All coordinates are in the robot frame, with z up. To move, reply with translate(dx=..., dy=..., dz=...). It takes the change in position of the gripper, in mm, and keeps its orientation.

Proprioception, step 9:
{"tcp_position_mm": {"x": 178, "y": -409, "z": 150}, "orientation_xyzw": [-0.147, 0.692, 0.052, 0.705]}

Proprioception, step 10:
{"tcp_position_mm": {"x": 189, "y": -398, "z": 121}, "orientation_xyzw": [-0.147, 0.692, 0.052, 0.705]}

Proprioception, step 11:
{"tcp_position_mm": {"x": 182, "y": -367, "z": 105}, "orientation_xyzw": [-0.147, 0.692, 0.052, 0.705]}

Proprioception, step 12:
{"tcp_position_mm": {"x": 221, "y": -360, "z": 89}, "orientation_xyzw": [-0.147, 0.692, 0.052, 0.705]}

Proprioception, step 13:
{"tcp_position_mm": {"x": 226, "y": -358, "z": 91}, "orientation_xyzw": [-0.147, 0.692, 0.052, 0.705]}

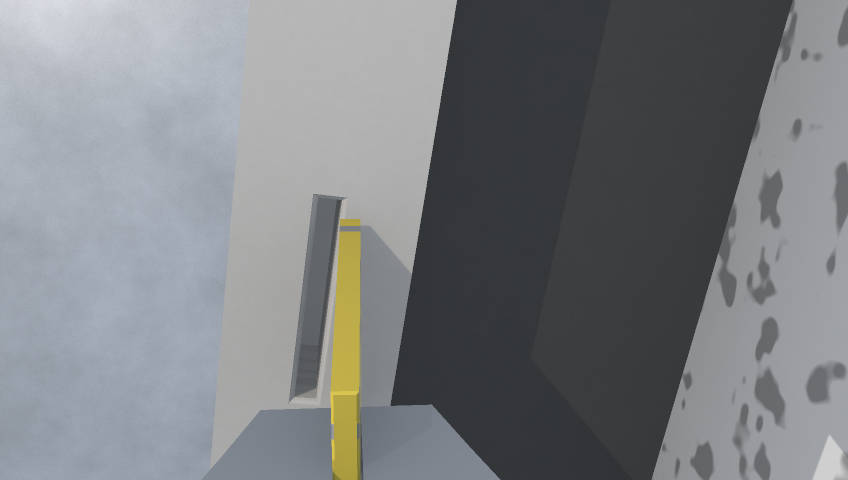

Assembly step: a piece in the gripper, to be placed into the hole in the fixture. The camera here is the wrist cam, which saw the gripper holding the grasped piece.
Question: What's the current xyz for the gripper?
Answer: {"x": 226, "y": -358, "z": 91}
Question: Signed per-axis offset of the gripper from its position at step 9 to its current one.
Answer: {"x": 48, "y": 51, "z": -59}
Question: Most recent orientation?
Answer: [-0.147, 0.692, 0.052, 0.705]
